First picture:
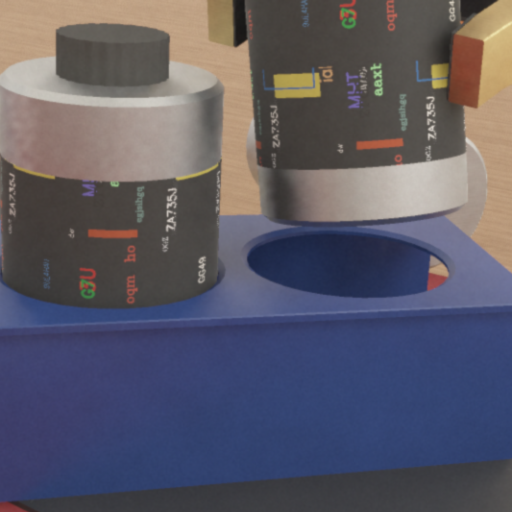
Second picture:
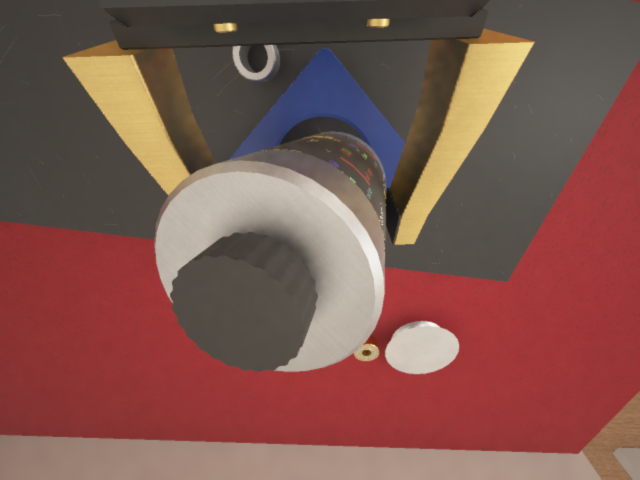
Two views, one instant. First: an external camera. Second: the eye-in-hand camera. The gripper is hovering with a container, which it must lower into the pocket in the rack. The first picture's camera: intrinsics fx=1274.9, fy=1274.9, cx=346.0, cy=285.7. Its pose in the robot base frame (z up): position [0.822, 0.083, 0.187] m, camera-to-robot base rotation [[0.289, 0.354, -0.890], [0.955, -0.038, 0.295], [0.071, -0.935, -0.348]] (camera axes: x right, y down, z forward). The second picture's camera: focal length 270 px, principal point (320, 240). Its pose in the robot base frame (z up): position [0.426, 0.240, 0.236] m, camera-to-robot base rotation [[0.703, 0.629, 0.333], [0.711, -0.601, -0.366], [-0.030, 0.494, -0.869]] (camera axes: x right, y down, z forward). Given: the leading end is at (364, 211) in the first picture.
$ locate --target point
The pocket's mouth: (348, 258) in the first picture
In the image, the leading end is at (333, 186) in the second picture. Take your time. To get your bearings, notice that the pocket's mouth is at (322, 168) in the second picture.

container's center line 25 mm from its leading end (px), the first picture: (359, 129)
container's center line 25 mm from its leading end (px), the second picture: (325, 197)
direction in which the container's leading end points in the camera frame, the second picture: [0.22, -0.41, 0.88]
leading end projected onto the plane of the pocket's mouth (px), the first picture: (360, 268)

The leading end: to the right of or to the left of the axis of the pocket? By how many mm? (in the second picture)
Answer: 7 mm right

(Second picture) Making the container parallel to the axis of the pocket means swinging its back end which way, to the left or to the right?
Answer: right

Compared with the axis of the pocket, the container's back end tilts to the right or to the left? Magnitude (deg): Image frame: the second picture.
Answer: 10.9° left
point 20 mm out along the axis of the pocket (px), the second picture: (321, 177)

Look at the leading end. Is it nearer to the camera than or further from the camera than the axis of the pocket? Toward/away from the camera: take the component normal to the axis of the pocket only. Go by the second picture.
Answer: further

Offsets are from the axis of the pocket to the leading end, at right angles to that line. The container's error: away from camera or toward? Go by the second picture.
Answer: Away from the camera.

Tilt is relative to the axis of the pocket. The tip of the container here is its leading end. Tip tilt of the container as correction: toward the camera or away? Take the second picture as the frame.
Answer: As correction, the tip should be tilted 4.5° toward the camera.

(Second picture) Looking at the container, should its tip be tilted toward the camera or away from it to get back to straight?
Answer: toward
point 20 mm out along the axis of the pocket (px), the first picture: (352, 198)
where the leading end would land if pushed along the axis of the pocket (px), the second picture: (333, 177)

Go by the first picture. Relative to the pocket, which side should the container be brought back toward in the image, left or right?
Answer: Left

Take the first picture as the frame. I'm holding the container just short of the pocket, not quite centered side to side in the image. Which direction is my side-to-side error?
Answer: Rightward.

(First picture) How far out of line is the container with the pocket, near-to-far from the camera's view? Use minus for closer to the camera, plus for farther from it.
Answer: -8 mm

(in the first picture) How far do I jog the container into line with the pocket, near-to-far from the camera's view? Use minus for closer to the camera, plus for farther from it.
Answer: +8 mm
